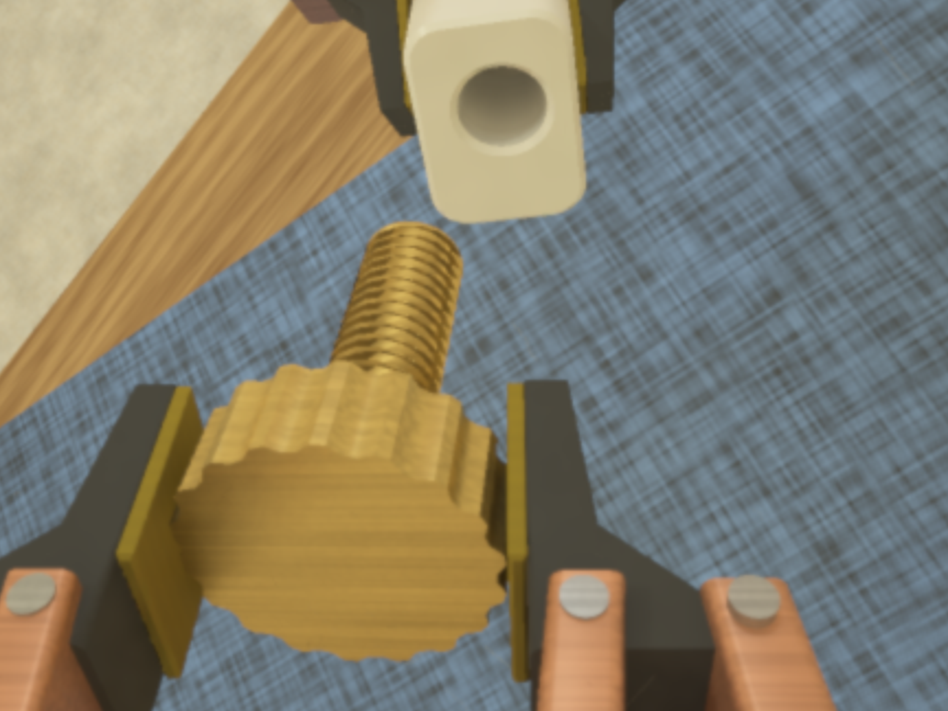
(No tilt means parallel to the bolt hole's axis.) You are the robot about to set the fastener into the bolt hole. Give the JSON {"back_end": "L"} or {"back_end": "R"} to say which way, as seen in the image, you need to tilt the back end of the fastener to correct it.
{"back_end": "R"}

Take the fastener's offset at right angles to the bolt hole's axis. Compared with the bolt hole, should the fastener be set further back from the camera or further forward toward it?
Further forward

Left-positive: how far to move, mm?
-13.4 mm

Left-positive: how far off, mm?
13.4 mm
